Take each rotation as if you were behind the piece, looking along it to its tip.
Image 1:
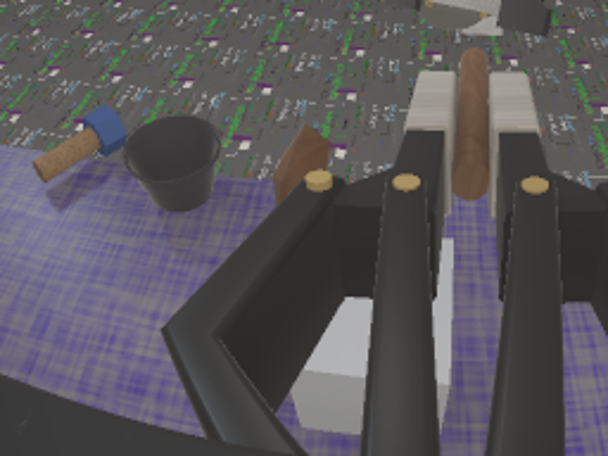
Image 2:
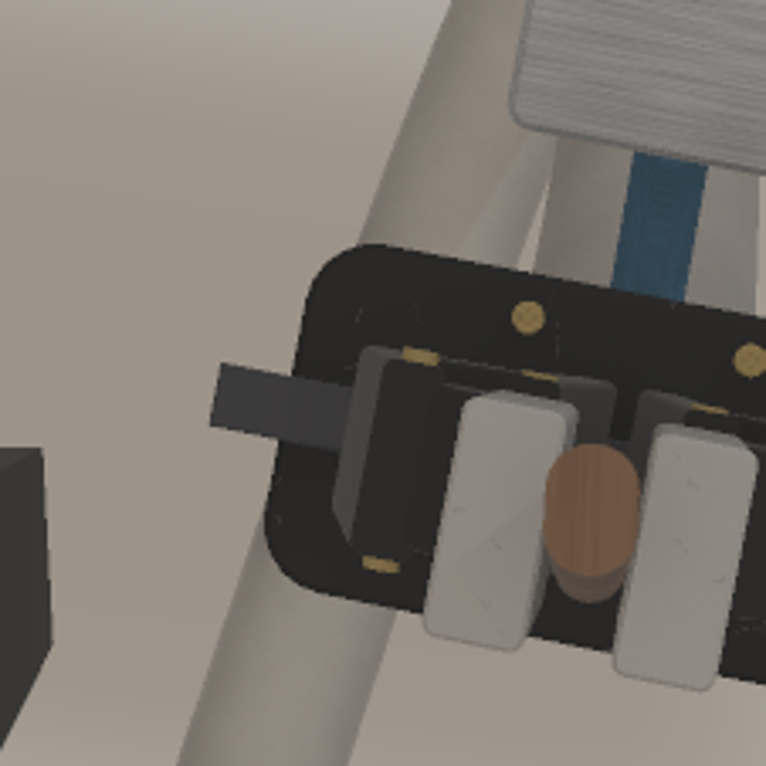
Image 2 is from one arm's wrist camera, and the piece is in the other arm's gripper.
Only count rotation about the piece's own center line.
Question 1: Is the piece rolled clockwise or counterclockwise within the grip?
Clockwise
